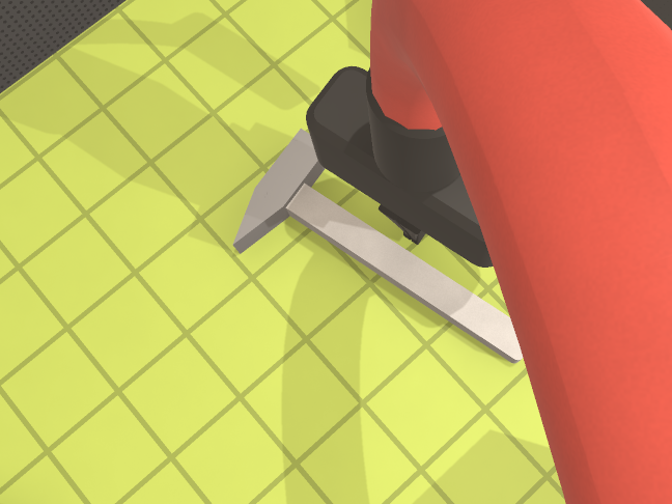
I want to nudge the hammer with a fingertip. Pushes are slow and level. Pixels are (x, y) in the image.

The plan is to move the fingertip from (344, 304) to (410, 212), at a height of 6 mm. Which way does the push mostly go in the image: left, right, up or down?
up

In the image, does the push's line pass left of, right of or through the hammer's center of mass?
Right of it

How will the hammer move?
It slides, and turns counterclockwise by about 40° (seen from above).
